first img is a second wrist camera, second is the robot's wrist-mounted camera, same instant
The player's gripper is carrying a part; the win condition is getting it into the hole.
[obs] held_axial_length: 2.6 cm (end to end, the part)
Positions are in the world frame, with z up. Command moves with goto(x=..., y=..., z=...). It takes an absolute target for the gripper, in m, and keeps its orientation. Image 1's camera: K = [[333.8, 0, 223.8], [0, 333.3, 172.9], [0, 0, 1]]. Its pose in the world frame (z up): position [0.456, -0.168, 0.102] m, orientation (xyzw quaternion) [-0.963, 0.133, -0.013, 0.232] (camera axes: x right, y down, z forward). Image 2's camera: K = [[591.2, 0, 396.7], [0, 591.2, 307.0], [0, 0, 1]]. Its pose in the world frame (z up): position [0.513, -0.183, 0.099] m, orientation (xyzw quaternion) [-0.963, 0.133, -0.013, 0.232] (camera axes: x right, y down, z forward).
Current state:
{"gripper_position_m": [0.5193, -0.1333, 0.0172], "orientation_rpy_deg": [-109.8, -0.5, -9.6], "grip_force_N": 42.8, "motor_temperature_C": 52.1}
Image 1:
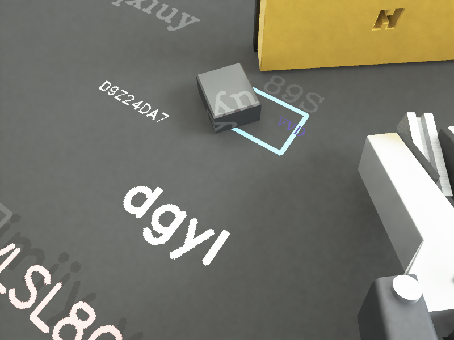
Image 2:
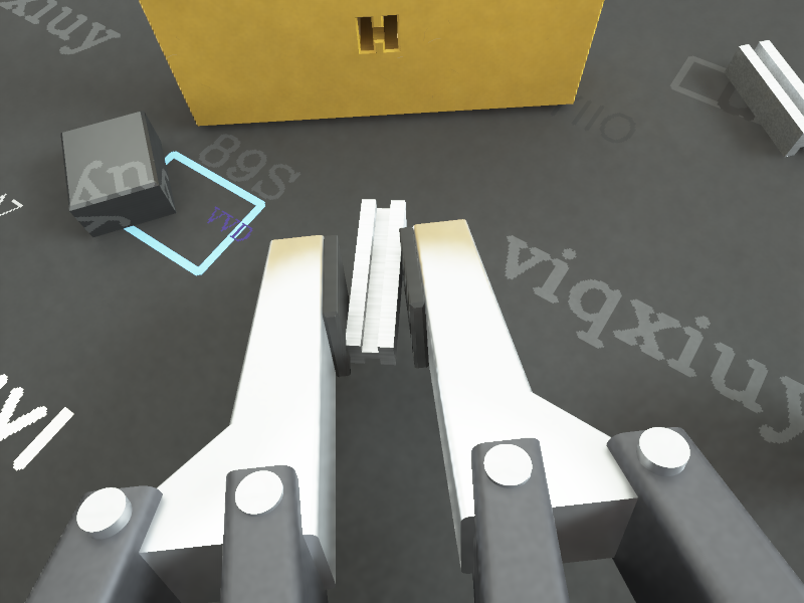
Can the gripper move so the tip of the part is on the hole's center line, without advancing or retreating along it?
goto(x=0.5195, y=-0.1334, z=0.0220)
